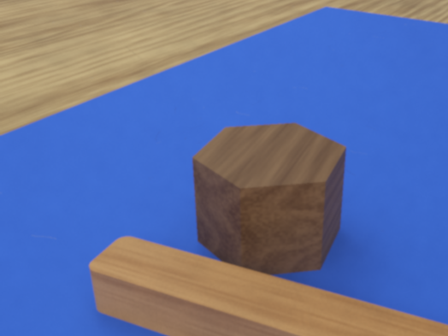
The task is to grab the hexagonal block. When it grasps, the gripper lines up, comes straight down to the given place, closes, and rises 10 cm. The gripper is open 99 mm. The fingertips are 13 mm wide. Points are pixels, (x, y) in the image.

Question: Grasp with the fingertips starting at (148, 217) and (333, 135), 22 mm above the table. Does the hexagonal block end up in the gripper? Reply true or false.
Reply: true
